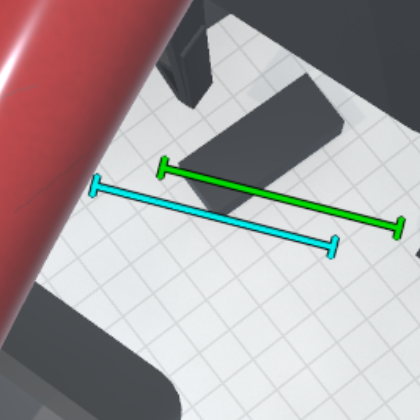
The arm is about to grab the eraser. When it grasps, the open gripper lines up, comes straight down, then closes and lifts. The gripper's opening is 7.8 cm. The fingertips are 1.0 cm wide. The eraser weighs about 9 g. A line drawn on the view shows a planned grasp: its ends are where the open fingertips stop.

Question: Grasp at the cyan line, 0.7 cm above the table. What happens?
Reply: It slips out as the fingers close.
